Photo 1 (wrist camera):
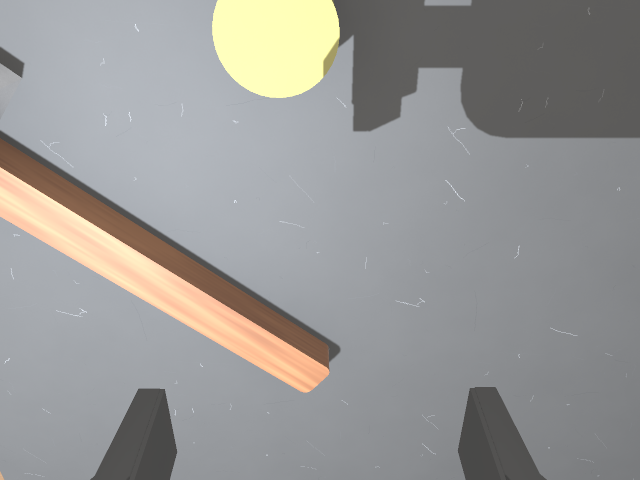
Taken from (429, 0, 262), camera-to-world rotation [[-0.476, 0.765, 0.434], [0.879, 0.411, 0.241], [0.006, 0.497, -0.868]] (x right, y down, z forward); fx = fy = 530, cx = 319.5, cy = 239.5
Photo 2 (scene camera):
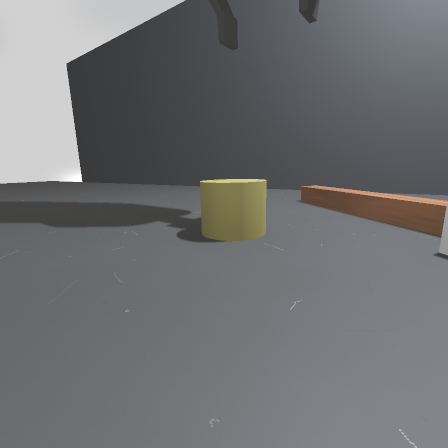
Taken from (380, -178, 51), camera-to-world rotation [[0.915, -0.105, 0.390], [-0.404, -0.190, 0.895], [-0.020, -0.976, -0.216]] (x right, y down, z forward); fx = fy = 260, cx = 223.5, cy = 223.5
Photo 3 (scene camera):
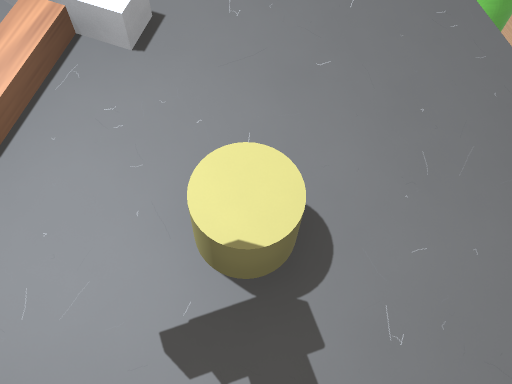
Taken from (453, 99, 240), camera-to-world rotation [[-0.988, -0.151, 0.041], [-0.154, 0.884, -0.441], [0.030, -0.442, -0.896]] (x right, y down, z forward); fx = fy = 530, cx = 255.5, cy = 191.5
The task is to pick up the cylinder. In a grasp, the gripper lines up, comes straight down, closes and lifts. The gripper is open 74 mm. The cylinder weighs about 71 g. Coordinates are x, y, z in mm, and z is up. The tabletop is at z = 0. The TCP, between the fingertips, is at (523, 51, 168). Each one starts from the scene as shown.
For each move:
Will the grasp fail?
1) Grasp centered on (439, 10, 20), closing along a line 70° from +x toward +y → Yes.
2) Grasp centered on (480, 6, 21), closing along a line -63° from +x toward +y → No.
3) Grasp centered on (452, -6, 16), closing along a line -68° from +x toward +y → No.
